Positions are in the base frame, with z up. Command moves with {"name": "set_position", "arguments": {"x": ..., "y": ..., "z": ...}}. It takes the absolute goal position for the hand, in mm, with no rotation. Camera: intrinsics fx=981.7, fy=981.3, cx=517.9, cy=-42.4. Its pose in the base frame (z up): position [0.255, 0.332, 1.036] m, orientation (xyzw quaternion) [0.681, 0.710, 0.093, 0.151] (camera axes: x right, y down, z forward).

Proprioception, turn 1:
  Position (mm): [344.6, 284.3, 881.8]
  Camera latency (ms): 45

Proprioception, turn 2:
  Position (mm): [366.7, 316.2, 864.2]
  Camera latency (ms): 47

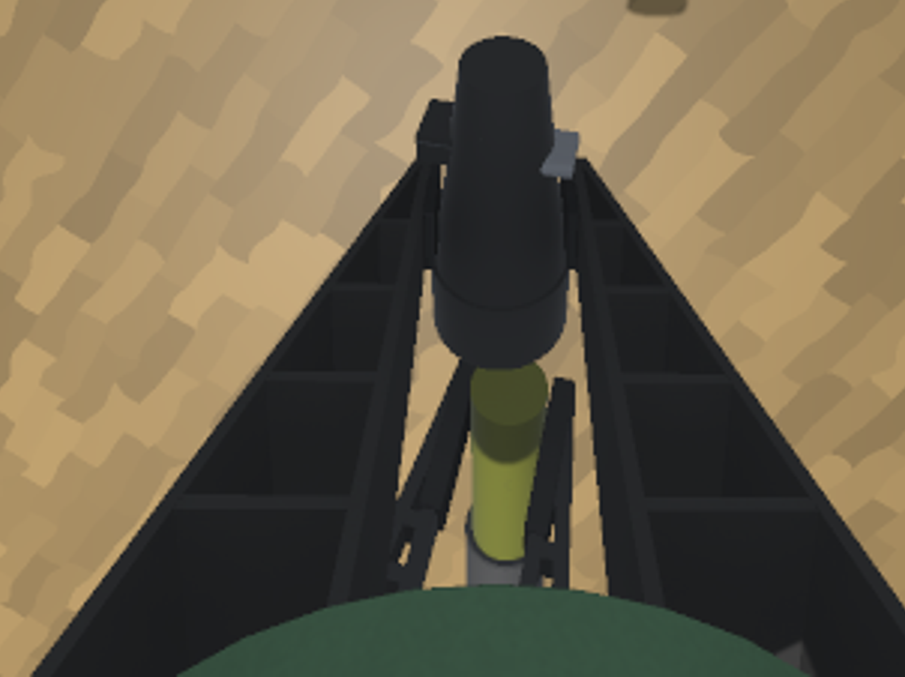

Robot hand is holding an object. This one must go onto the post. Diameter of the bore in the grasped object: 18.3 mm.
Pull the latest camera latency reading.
47 ms
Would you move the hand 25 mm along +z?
{"name": "set_position", "arguments": {"x": 366.7, "y": 316.2, "z": 889.2}}
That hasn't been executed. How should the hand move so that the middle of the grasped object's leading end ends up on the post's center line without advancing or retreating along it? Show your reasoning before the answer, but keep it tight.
Now at [366.7, 316.2, 864.2]
Move by [-0.1, 2.3, -0.4]
x: 366.7 - 0.1 = 366.6
y: 316.2 + 2.3 = 318.5
z: 864.2 - 0.4 = 863.8
=> {"name": "set_position", "arguments": {"x": 366.6, "y": 318.5, "z": 863.8}}
